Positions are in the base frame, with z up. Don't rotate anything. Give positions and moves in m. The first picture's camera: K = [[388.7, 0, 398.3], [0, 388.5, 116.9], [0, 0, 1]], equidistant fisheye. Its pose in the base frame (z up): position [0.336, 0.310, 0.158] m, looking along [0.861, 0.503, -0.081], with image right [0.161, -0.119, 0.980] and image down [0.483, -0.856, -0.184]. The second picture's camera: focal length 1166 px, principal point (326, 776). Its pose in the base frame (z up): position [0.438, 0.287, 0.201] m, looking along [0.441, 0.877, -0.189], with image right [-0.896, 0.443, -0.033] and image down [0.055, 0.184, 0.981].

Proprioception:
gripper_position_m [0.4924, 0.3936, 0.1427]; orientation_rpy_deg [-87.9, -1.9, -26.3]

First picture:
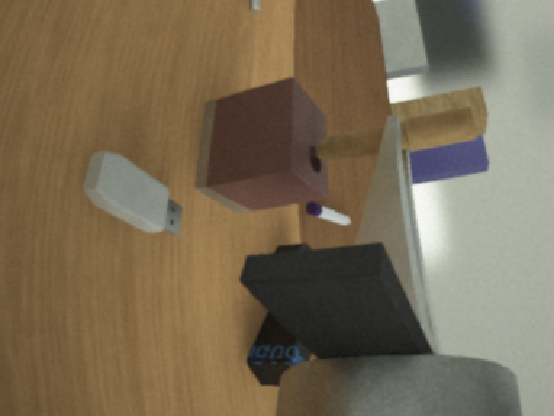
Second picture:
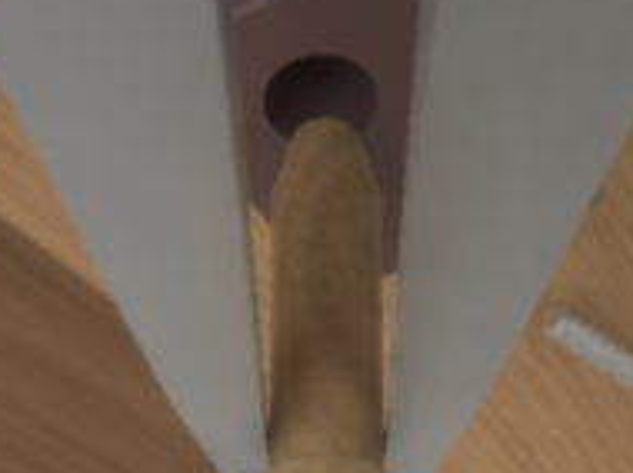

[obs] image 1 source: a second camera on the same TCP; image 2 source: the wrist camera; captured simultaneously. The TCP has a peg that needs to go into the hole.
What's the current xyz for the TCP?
[0.4924, 0.3936, 0.1427]

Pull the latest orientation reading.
[-87.9, -1.9, -26.3]
